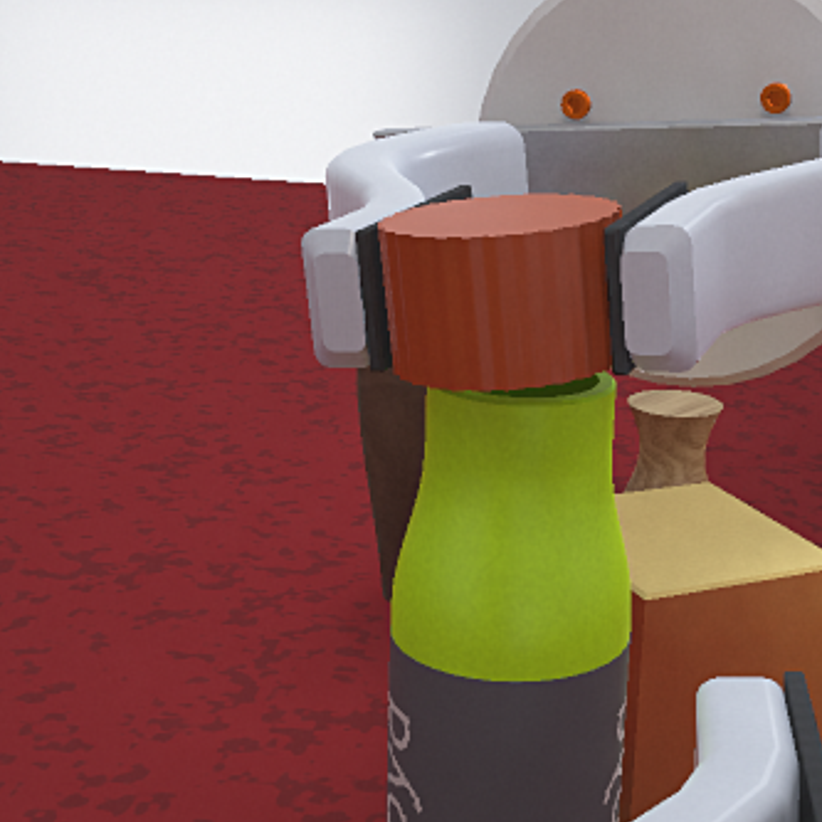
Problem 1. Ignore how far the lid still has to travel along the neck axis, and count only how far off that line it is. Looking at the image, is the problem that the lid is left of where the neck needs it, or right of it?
It's left of it.
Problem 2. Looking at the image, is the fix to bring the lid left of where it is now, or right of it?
The fix is to bring it right.
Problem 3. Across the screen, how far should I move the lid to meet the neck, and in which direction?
1.3 mm to the right
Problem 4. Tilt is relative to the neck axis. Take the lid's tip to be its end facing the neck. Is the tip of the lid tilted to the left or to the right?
The tip is tilted to the right.
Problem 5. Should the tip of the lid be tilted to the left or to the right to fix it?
The tip should be tilted to the left.
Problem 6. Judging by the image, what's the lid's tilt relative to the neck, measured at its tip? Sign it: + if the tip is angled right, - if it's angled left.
7°
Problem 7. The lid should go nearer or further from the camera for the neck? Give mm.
Further, 2.7 mm.
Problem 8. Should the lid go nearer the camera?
No
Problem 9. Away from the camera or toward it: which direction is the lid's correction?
Away from the camera.
